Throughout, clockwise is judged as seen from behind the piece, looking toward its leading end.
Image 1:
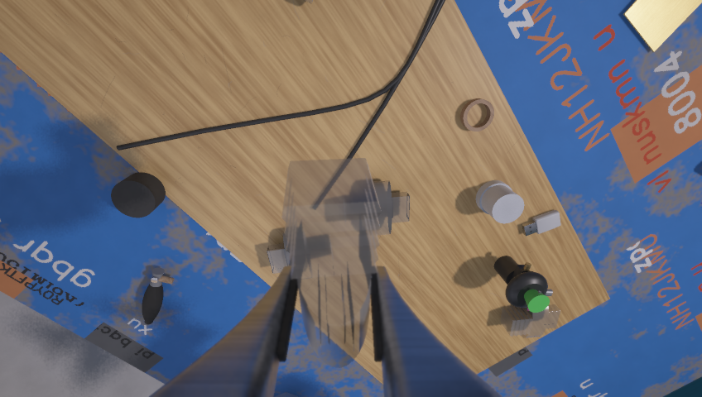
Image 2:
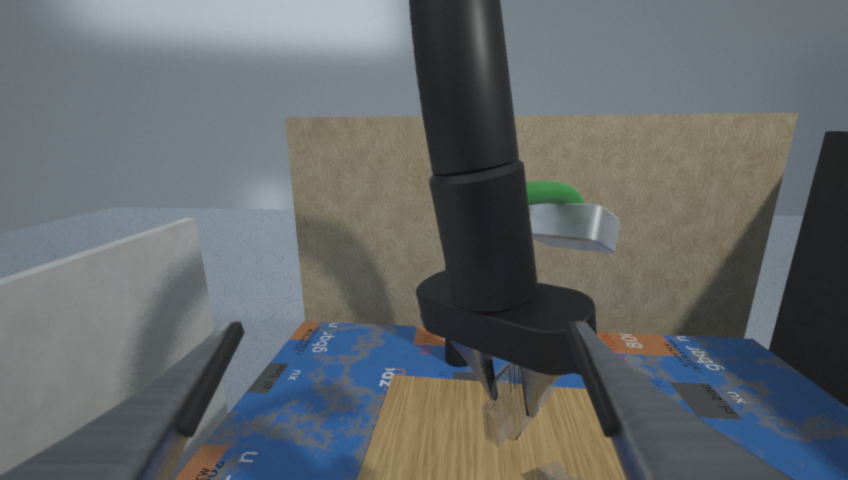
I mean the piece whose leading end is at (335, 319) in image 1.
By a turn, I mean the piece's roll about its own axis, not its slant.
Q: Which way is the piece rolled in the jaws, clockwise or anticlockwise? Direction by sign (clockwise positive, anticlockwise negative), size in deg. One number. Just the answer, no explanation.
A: -5
